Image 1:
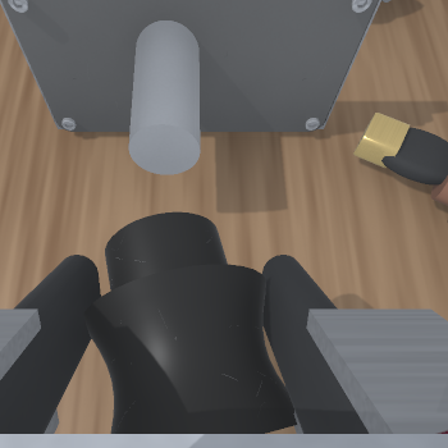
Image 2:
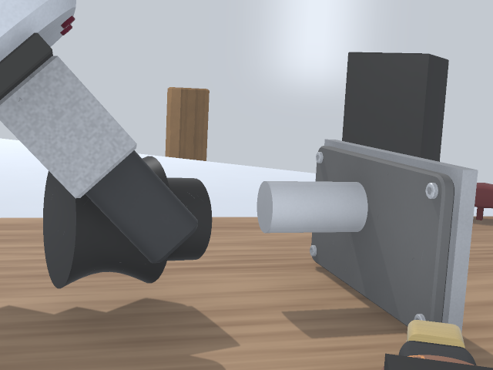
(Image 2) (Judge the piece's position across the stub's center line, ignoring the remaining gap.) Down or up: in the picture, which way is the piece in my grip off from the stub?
down
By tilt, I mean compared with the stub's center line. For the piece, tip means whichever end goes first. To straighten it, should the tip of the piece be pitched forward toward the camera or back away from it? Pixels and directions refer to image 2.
The tip should be pitched forward toward the camera.
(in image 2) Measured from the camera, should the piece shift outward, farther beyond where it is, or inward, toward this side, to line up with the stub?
Inward
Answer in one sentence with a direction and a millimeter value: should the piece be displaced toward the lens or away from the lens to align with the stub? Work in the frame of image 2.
It should be displaced 1 mm toward the lens.
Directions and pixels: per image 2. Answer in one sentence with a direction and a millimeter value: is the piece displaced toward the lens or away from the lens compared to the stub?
It is displaced 1 mm away from the lens.
